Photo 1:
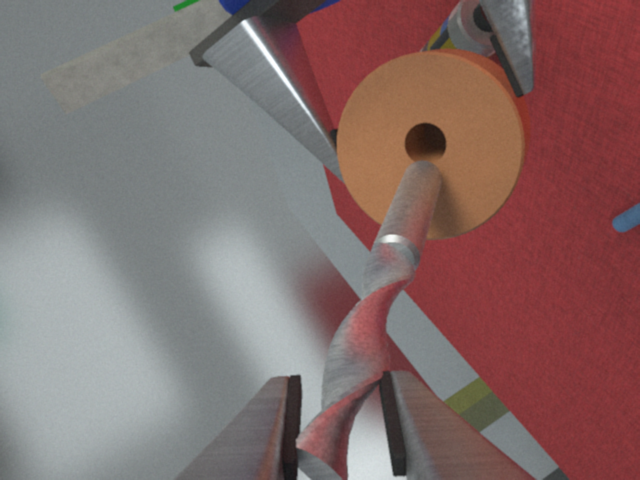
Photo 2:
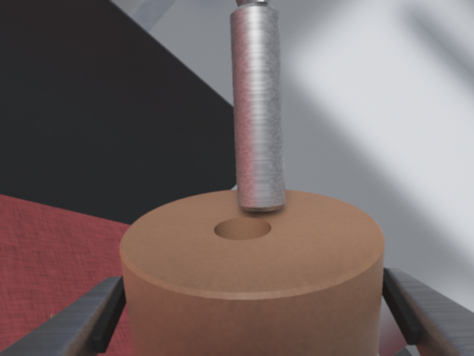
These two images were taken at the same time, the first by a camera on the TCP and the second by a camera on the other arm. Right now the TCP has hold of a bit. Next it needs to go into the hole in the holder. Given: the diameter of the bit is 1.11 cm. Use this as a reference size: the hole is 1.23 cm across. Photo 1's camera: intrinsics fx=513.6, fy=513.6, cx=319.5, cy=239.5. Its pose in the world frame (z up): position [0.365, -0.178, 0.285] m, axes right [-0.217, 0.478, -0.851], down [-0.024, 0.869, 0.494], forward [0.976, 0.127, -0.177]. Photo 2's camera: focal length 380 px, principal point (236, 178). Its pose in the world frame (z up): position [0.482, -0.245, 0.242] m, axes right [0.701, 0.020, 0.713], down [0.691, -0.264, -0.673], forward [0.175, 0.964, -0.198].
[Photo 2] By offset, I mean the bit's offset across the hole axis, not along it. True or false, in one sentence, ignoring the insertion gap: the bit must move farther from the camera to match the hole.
False, it must not move farther from the camera.

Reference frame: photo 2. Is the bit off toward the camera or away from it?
away

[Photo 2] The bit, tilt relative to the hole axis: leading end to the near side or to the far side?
Near side

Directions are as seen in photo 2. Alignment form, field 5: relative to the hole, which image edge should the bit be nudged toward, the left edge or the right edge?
Left edge

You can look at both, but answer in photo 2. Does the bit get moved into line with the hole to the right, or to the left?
left
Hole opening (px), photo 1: (425, 144)
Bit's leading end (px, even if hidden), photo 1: (423, 176)
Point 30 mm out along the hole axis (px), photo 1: (395, 167)
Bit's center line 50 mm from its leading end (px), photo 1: (389, 271)
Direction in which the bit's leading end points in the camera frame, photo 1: [0.31, -0.51, 0.80]
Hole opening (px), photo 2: (242, 228)
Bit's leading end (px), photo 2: (261, 208)
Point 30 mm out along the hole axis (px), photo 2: (236, 83)
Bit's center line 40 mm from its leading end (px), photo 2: (255, 32)
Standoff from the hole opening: 1.3 mm
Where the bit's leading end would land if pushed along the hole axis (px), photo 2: (261, 213)
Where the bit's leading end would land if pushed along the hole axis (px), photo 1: (424, 175)
